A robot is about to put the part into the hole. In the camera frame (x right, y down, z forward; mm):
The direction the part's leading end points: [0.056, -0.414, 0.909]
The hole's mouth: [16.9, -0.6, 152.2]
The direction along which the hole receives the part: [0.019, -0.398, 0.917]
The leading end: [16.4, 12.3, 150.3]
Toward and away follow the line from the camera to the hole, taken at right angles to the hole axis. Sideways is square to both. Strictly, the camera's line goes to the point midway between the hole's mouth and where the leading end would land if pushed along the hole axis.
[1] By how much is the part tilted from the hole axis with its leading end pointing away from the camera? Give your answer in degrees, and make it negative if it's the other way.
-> -0.5
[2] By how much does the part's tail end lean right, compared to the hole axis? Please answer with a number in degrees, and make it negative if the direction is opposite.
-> -2.3
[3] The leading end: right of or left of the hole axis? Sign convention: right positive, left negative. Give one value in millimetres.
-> -2.7
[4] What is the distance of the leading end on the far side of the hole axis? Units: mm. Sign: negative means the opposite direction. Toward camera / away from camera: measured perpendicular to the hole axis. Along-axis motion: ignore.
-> 10.8
